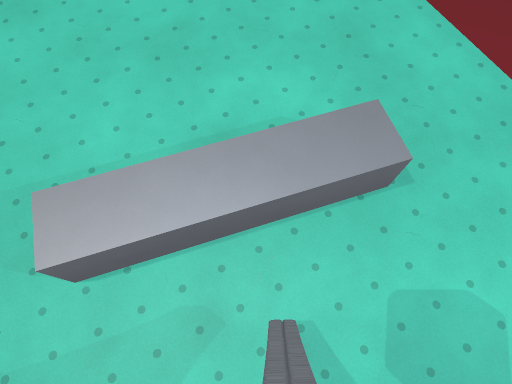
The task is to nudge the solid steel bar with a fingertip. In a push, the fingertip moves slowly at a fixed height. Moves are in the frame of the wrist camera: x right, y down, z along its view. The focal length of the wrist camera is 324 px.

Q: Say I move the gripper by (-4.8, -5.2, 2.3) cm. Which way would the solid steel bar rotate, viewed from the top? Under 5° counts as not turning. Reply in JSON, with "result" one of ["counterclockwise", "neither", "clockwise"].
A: {"result": "clockwise"}

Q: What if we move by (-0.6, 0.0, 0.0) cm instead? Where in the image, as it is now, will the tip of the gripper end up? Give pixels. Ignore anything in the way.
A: (267, 326)

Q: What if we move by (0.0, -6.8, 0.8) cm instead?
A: (280, 153)

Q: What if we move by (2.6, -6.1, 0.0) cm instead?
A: (350, 167)

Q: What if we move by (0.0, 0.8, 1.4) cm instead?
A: (279, 332)

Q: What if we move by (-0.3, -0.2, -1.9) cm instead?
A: (277, 343)

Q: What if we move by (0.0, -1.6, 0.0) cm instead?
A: (281, 286)
